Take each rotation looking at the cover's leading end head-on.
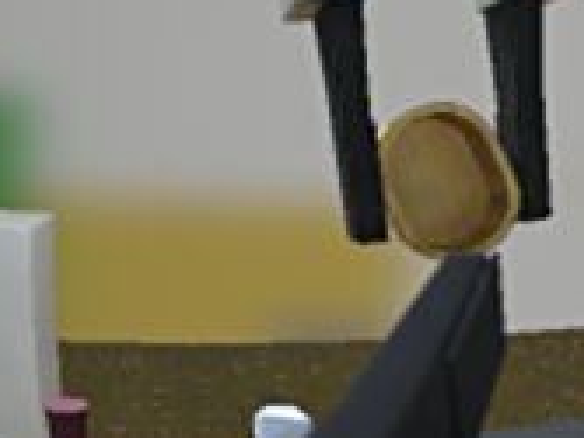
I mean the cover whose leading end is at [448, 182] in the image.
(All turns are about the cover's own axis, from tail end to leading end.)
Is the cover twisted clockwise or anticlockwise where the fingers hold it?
Anticlockwise
